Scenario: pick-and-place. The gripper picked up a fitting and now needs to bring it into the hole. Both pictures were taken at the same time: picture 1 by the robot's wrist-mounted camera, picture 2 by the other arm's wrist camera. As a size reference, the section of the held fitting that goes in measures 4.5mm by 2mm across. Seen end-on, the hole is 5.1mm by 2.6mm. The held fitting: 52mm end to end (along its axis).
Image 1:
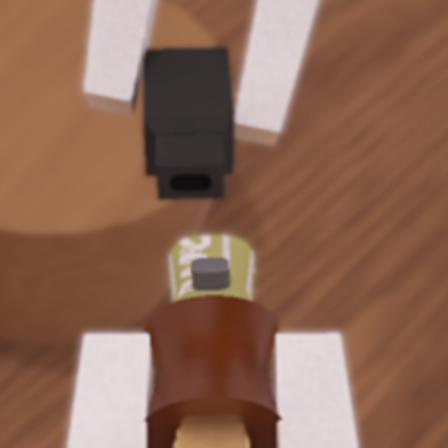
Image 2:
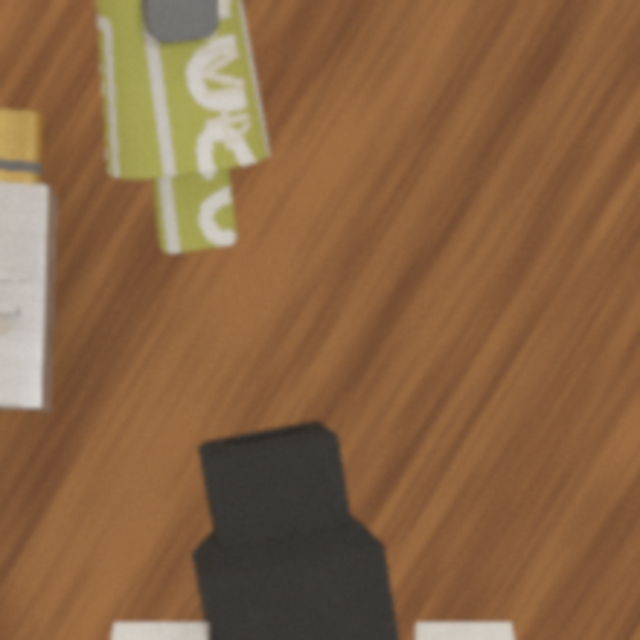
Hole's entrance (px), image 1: x=190, y=182
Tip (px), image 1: x=211, y=242
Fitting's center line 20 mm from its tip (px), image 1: x=212, y=345
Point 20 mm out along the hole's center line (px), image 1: x=195, y=297
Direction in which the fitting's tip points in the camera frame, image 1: [-0.01, -0.59, 0.81]
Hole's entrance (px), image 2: x=265, y=435
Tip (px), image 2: x=199, y=245
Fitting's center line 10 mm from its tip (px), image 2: x=177, y=68
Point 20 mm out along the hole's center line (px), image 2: x=206, y=94
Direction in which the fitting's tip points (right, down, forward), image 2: [0.10, 0.89, 0.44]
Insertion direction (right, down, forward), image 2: [0.16, 0.94, 0.29]
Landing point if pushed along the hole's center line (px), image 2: x=234, y=442
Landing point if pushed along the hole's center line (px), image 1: x=207, y=178

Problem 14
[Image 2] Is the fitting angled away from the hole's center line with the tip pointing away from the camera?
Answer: Yes

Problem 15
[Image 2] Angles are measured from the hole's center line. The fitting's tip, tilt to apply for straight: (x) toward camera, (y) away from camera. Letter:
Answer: x

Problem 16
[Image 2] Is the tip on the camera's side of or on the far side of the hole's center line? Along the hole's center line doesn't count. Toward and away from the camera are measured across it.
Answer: Camera's side

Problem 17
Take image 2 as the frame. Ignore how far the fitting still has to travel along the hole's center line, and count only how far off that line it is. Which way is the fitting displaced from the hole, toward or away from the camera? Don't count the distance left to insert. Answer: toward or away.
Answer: toward

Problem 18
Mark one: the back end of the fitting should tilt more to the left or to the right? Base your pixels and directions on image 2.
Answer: left

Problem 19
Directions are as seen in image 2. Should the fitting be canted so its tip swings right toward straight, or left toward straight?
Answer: Right

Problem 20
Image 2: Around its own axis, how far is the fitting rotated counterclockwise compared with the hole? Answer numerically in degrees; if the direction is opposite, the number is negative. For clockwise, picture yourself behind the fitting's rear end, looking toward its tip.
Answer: +2

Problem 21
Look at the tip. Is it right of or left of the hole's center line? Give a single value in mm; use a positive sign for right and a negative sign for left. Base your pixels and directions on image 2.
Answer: -1.9

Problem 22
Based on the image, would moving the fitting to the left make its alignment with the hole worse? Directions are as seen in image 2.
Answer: Yes

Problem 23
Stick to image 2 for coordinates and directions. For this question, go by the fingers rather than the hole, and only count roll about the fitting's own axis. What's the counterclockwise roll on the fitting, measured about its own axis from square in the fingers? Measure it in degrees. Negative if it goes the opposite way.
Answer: +2
